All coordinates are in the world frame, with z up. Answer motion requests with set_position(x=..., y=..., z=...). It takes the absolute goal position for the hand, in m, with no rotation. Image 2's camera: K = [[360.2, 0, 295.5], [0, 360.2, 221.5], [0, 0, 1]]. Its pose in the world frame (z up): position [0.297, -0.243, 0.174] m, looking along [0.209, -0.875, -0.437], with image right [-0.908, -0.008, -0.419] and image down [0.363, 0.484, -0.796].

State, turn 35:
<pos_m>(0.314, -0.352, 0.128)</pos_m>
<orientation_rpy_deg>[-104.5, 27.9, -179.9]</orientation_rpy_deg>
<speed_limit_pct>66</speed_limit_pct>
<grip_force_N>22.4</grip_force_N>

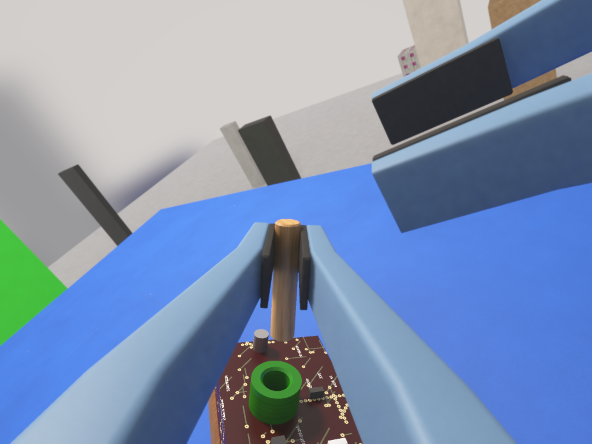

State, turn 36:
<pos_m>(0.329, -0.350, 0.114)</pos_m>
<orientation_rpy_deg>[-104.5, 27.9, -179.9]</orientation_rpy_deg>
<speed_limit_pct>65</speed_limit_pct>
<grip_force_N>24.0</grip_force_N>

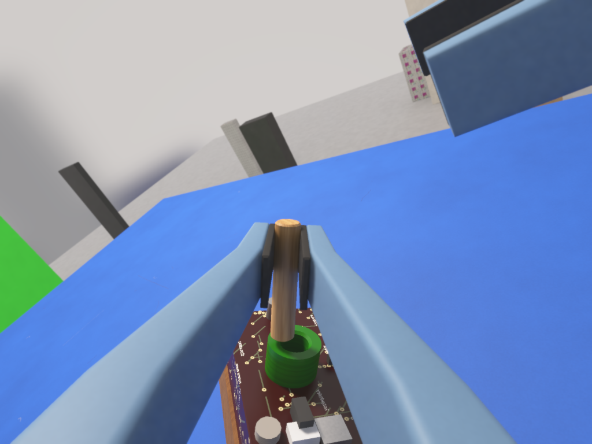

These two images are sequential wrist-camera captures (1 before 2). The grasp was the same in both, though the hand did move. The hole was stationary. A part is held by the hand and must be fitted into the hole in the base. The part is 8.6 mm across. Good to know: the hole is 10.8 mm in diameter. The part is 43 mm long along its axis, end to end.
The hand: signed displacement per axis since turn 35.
(0.015, 0.002, -0.014)
